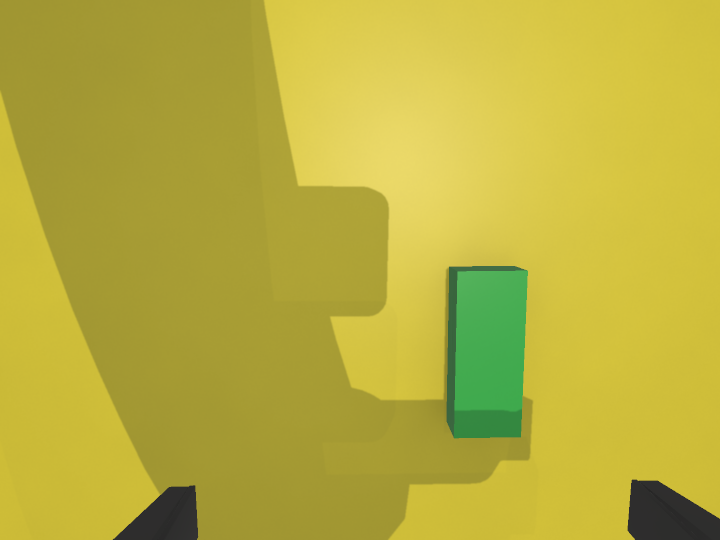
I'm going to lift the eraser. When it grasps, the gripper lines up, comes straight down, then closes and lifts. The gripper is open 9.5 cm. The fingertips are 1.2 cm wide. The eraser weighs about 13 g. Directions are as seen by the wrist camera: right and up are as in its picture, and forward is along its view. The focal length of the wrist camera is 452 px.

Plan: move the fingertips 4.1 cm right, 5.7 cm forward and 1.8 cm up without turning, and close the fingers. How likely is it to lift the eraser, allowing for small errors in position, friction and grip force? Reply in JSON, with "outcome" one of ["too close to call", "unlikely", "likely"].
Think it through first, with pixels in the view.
Open fingertips: [376, 369] and [649, 367]
Their height above the table: 0.6 cm
Way in: clear.
The fingers overlap it by 0.7 cm from their tips.
Width at the pads: 2.2 cm
Once gripped, the pads press on it head-on.
Weight: about 13 g
Center of mass: [484, 350], 0.7 cm horizontally from the middle of where it's gripped
The pads can hold that.
Answer: {"outcome": "likely"}

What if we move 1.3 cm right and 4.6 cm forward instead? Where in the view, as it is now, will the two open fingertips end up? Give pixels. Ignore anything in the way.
[290, 434] and [585, 431]

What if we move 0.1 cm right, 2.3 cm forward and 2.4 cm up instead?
[231, 375] and [582, 371]

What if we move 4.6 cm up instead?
[197, 300] and [628, 297]
